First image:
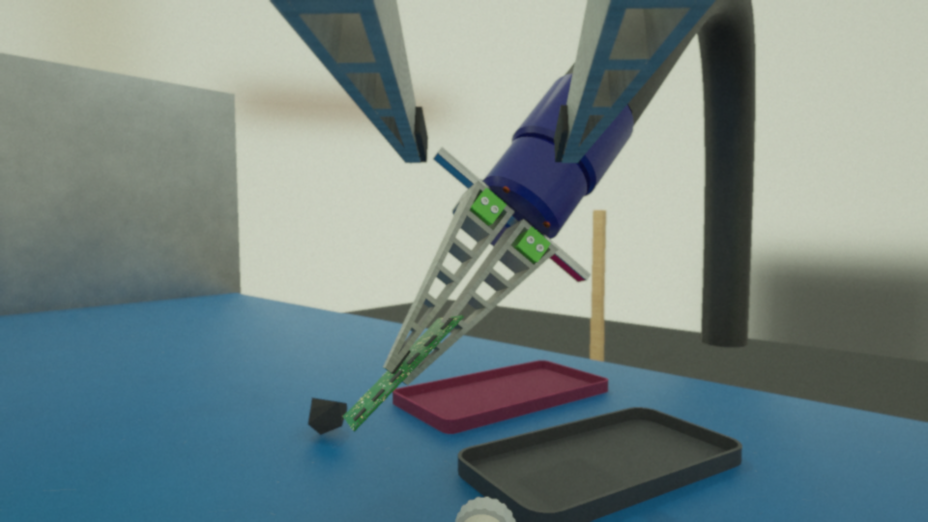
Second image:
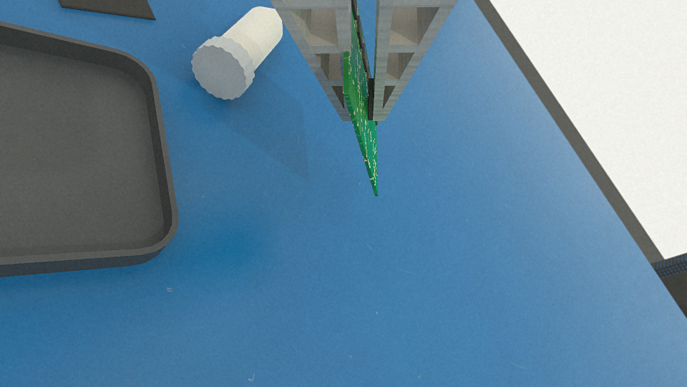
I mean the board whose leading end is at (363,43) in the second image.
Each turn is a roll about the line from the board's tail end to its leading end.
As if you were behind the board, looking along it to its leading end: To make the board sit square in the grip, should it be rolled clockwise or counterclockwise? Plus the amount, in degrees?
clockwise, 8°
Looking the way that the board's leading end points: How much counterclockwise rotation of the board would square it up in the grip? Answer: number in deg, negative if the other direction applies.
-8
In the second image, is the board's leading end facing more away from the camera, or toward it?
away
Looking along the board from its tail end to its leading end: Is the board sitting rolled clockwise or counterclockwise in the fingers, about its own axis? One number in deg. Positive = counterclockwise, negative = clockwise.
8
